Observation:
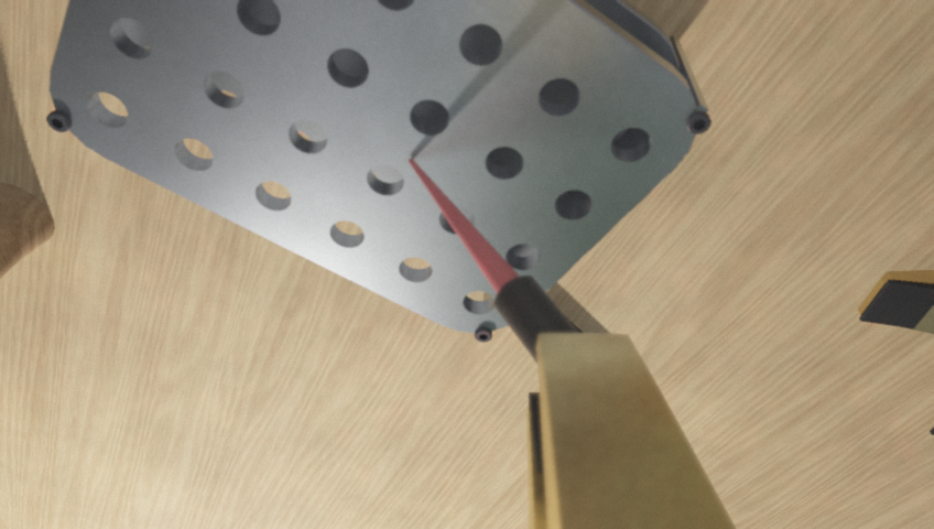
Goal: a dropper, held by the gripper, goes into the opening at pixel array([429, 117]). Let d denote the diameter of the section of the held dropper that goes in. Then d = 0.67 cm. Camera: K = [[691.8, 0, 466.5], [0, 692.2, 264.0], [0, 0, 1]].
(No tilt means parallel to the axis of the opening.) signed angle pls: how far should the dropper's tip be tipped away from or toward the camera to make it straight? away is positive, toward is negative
+2°
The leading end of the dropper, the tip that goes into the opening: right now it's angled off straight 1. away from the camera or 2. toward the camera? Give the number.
2
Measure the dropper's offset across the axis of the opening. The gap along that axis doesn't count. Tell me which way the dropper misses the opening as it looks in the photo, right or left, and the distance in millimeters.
Left, 2.5 millimeters
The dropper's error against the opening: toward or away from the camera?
Away
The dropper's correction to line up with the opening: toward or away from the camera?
Toward
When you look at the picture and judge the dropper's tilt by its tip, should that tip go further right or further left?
The tip should go further right.
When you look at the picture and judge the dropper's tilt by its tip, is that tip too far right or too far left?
The tip is too far left.
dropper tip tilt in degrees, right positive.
-35
